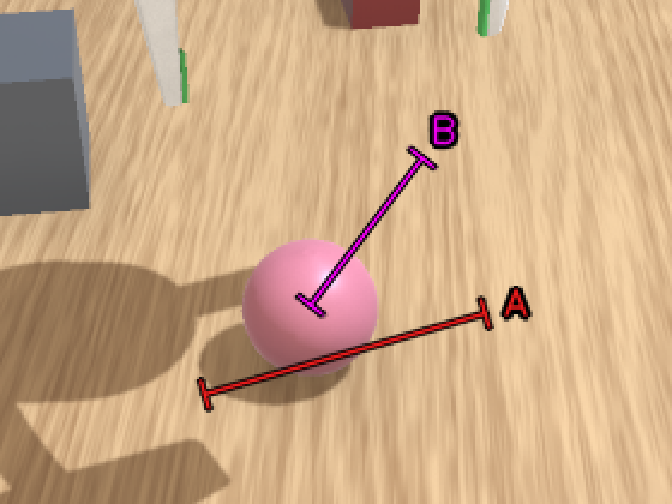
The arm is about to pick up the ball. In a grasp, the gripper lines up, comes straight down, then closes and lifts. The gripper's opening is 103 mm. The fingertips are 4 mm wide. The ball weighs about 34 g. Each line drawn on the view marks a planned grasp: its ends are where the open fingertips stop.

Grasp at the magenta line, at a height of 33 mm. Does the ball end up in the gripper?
No.
